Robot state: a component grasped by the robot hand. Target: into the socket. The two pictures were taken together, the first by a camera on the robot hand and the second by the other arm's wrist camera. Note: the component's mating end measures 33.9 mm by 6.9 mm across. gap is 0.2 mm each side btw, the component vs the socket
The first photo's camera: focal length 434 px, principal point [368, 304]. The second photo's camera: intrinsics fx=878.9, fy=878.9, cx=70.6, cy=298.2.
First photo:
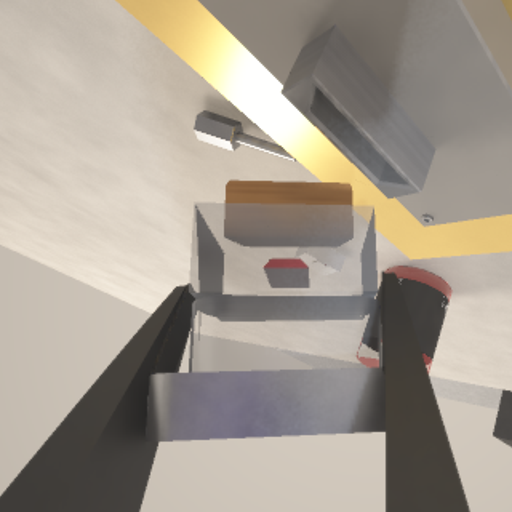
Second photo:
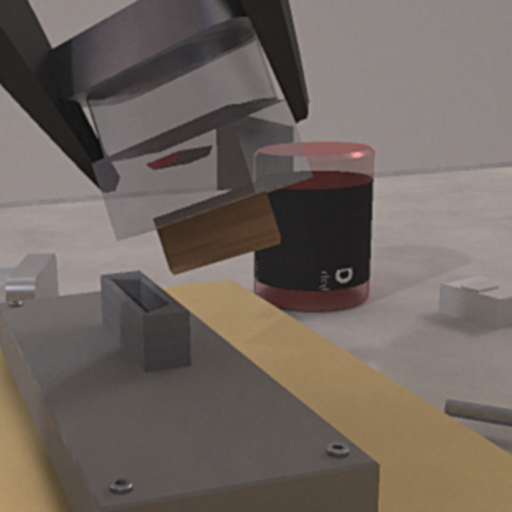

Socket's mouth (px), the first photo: [356, 147]
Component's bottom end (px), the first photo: [290, 187]
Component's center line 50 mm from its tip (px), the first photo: [290, 366]
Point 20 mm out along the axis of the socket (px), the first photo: [328, 216]
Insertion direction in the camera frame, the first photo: [0.31, -0.90, 0.30]
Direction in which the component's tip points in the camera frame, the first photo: [-0.04, -0.97, 0.23]
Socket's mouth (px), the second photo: [141, 290]
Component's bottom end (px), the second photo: [230, 257]
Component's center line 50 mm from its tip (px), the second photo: [171, 75]
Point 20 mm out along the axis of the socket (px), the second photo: [138, 214]
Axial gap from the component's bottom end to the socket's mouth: 5.7 mm
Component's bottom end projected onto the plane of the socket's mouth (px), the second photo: [230, 278]
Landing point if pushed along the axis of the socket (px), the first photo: [298, 171]
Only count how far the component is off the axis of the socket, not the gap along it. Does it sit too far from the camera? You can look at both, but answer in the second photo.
Yes.
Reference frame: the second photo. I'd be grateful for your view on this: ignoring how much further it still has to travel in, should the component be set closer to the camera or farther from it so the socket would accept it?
closer
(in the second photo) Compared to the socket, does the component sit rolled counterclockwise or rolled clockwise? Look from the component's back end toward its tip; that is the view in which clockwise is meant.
Counterclockwise
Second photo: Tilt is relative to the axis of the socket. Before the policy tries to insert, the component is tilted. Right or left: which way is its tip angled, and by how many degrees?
Right, 17 degrees
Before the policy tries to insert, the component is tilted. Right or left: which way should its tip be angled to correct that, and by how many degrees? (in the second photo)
Left, 17 degrees
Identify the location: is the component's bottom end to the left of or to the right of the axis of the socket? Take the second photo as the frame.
Right
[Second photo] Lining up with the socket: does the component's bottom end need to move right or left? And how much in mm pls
Left, 23.1 mm
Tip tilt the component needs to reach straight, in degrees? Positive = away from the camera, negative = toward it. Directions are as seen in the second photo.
+13°
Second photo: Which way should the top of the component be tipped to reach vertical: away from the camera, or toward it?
toward
